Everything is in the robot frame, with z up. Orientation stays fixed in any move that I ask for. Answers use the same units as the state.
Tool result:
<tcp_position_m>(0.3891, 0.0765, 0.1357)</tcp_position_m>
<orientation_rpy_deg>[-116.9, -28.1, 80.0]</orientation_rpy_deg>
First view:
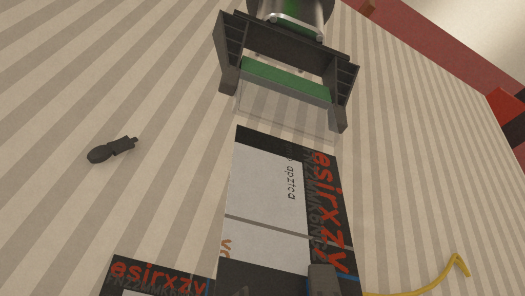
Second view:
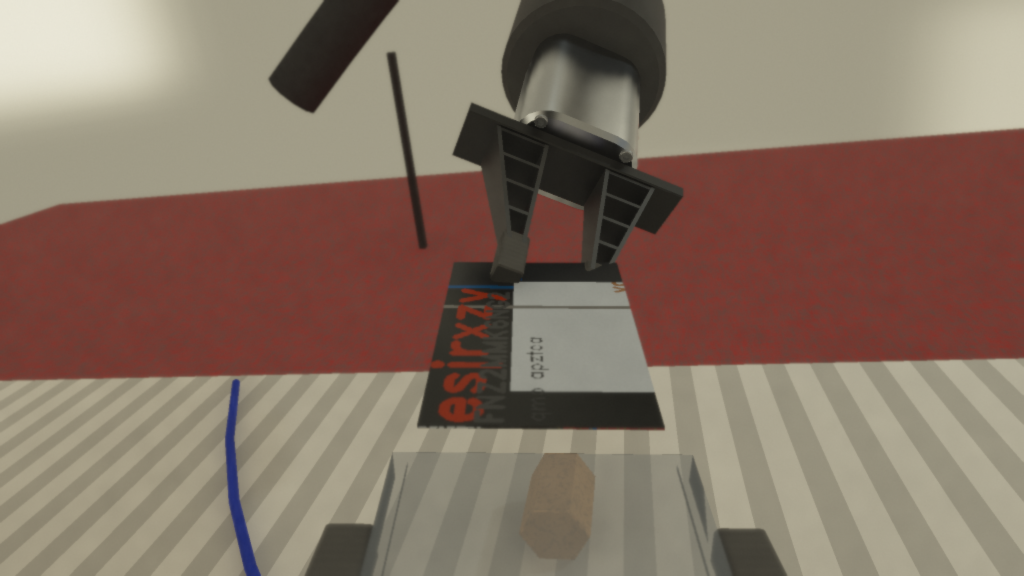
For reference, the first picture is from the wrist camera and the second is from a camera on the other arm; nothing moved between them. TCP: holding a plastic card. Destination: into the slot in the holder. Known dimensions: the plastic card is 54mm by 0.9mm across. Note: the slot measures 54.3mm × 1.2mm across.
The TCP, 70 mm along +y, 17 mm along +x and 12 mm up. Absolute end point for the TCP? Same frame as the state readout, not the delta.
(0.4061, 0.1465, 0.1477)
